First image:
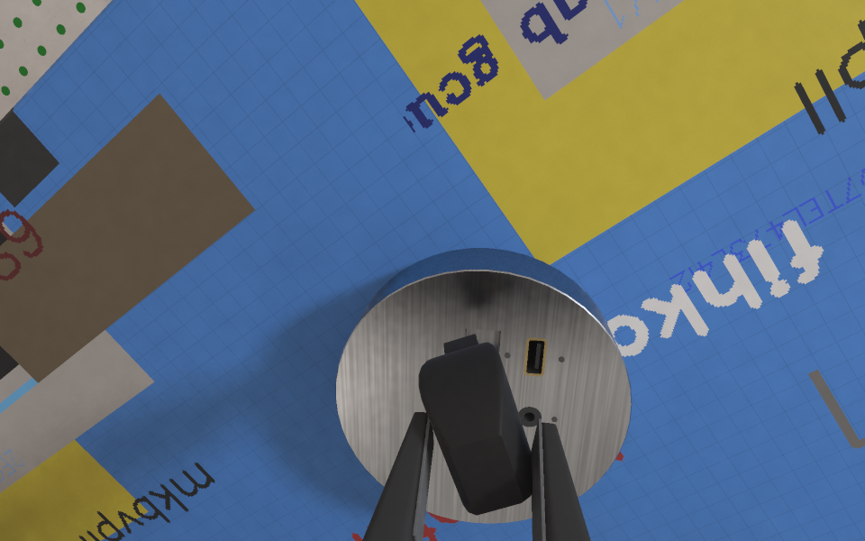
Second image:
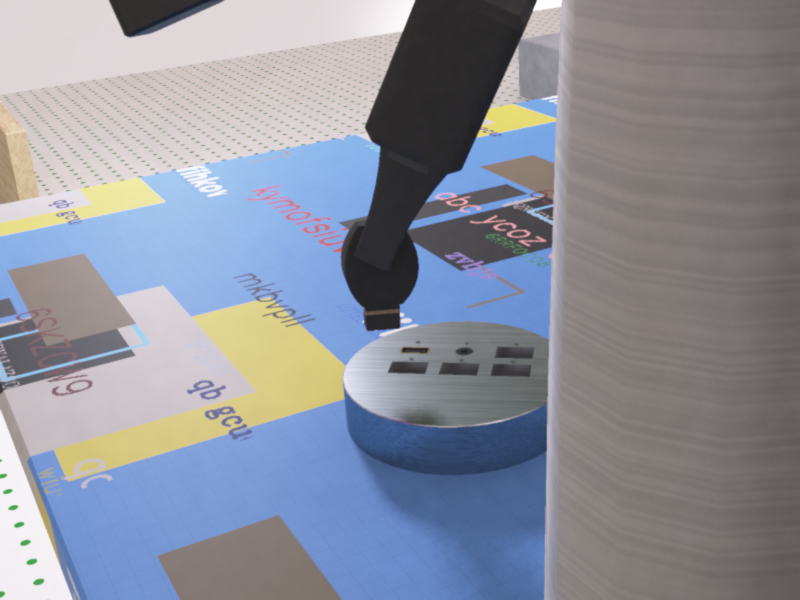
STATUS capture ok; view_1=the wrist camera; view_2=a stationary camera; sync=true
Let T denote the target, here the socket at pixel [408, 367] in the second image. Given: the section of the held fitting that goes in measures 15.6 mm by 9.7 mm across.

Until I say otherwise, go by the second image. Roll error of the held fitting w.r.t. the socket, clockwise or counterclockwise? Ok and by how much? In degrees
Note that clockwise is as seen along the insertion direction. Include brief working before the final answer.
Across its tip, its midline runs from (366, 328) to (398, 325)
Matched to the socket, that would run from (366, 326) to (398, 327)
So it's rolled about 19° counterclockwise
Final answer: 19 degrees counterclockwise

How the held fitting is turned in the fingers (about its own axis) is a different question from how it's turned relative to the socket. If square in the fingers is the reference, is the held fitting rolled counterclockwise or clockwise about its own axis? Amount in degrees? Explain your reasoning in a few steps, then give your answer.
Across its tip, its midline runs from (366, 328) to (398, 325)
Square in the fingers, that would run from (366, 326) to (398, 327)
So it's rolled about 19° counterclockwise
Final answer: 19 degrees counterclockwise

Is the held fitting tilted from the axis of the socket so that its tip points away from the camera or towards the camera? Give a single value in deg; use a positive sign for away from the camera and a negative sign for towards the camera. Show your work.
Tip at (382, 327)
20 mm back along its center line: (380, 284)
If it were straight, that would be at (379, 286)
The difference has a component of 2.3 px away from the camera
At about 0.85 px/mm, that's 2.3 / 0.85 = 2.7 mm
Its tail end leans asin(2.7 / 20) = 8° that way, so its tip points towards the camera
Final answer: -8

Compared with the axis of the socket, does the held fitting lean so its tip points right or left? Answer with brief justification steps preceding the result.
Tip at (382, 327)
20 mm back along its center line: (380, 284)
If it were straight, that would be at (379, 286)
The difference has a component of 1.4 px right
At about 2.21 px/mm, that's 1.4 / 2.21 = 0.6 mm
Its tail end leans asin(0.6 / 20) = 2° that way, so its tip points left
Final answer: left

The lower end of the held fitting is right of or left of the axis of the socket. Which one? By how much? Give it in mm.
10.7 mm left

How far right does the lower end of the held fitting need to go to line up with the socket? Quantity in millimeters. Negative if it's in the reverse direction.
10.7

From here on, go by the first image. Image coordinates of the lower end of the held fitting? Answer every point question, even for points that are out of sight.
(467, 359)

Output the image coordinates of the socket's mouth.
(481, 353)

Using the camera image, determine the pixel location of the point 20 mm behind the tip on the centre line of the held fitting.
(473, 397)

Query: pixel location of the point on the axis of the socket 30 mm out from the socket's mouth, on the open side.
(479, 403)

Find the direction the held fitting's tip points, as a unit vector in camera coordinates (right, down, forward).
[-0.03, -0.34, 0.94]

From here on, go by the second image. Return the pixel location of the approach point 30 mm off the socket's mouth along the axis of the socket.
(404, 309)

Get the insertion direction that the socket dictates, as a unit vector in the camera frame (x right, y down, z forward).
[0.07, 0.91, 0.40]

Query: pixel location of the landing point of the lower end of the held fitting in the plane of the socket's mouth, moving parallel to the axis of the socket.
(385, 371)

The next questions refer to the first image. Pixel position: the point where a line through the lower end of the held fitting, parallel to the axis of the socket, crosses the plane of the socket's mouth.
(470, 326)
